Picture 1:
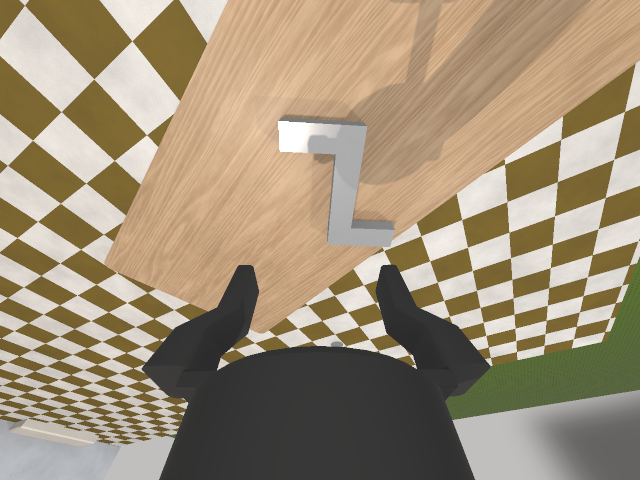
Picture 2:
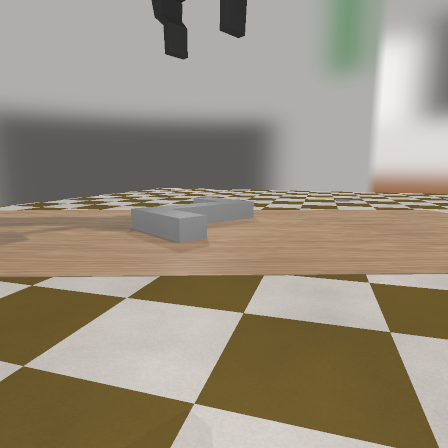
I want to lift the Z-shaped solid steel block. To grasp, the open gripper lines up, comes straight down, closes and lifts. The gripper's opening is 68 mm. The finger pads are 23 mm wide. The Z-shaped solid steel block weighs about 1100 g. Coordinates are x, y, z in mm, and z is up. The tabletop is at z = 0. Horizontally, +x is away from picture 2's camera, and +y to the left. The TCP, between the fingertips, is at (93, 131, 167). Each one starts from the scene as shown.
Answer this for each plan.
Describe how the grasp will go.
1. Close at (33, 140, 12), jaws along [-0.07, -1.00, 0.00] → It slips out as the fingers close.
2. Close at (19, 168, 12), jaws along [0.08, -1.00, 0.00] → A finger catches its edge, and pushes it aside.
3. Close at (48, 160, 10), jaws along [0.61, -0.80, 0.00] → It swings in the fingers, since they grip too far from its center of mass.
